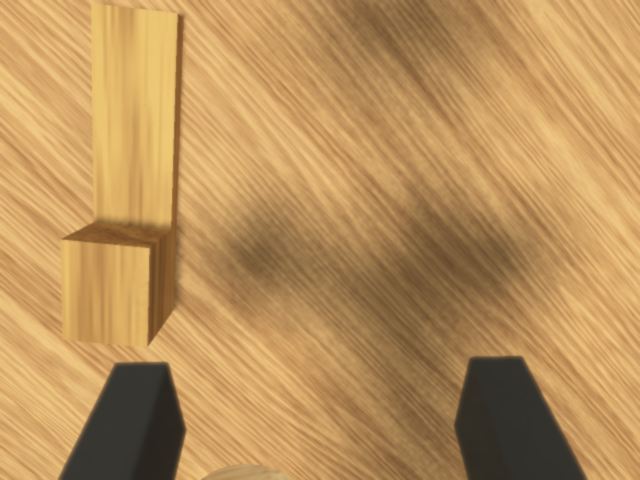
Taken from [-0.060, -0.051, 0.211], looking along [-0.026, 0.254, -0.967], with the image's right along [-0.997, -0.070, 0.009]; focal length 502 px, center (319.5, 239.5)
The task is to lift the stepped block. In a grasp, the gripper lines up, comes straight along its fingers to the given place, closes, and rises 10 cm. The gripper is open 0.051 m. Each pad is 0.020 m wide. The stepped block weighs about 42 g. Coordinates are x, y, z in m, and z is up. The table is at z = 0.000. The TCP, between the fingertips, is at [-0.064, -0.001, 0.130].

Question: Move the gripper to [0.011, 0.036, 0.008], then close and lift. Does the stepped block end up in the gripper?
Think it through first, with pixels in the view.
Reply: Open fingertips: [76, 305] and [195, 303]
Their height above the table: 0.008 m
Way in: clear.
The fingers overlap it by 0.029 m from their tips.
Width at the pads: 0.032 m
Once gripped, the pads press on it head-on.
Weight: about 42 g
Center of mass: [128, 225]
The pads can hold that.
Answer: Yes.

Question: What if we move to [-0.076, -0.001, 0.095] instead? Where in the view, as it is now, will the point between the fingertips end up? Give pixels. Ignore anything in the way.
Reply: [366, 320]

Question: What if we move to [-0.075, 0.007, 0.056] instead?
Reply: [348, 293]

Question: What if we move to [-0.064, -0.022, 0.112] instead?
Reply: [326, 256]
